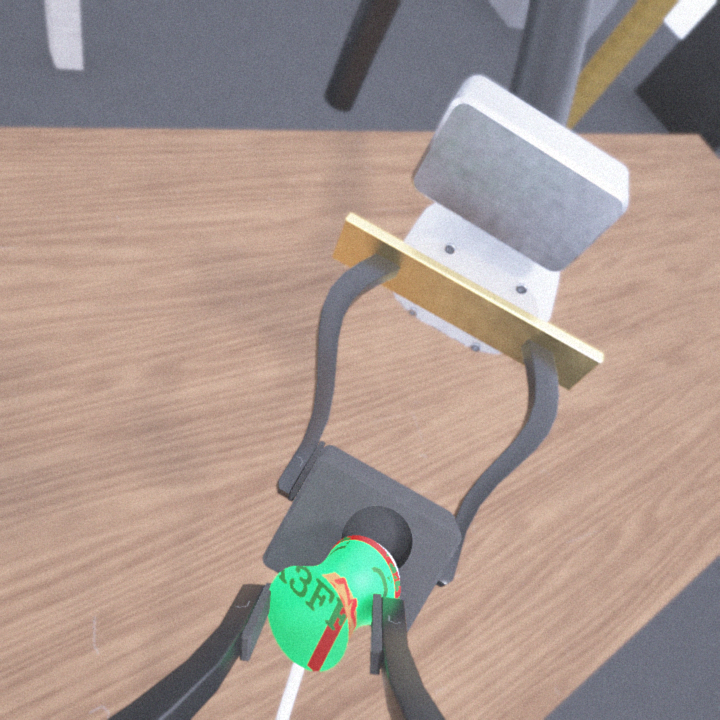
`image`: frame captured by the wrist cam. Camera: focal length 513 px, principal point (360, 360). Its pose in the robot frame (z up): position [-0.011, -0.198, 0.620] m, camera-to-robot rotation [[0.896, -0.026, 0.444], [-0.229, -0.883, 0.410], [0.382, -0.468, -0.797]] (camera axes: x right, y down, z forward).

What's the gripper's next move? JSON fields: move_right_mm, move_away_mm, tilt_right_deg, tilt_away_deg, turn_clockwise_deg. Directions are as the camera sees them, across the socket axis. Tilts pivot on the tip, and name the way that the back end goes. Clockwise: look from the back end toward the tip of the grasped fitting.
{"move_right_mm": 0.5, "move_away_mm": -4.2, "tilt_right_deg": 29, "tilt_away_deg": 2, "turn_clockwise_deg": 0}

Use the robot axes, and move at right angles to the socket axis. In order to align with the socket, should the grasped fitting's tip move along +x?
yes

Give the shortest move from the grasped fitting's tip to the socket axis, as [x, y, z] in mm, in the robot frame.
[0.6, 3.5, 2.3]

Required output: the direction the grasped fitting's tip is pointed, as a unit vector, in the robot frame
[0.84, 0.22, -0.49]

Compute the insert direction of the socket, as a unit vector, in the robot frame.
[0.48, 0.43, -0.76]

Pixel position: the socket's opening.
(376, 541)

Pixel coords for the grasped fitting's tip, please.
(374, 570)

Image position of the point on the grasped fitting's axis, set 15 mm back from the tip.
(340, 593)

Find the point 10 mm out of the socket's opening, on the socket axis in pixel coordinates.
(376, 556)

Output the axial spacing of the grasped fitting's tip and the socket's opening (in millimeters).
8.5

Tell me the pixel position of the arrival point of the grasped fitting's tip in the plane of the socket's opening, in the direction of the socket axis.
(374, 556)

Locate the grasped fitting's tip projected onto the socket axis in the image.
(376, 554)

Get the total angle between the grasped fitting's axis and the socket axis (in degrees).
29
